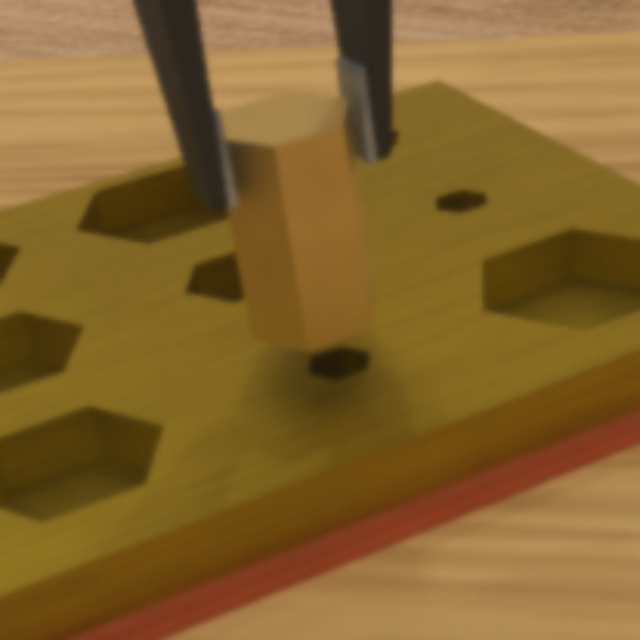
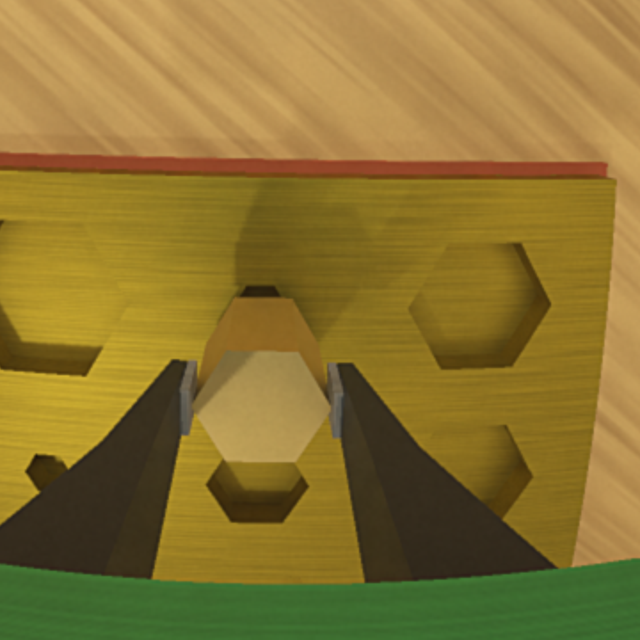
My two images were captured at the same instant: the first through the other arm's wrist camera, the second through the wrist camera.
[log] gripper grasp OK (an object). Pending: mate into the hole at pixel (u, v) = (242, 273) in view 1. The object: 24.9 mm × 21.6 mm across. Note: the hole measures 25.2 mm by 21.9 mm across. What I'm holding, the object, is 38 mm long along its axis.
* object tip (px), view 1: (314, 317)
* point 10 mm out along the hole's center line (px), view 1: (233, 228)
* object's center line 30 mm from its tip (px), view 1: (289, 161)
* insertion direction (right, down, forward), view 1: [0.12, 0.83, 0.55]
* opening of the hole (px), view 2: (257, 485)
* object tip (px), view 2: (262, 344)
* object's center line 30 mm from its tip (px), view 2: (261, 392)
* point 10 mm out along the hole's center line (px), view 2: (256, 505)
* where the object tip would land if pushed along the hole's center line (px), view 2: (262, 335)
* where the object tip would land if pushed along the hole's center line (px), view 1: (320, 349)

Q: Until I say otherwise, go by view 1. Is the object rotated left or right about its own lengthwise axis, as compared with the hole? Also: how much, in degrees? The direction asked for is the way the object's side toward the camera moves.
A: 0°

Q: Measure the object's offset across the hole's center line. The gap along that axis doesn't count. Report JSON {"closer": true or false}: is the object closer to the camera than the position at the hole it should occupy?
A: {"closer": true}

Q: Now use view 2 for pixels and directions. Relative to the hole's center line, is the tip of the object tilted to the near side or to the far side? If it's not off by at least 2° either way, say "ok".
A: ok
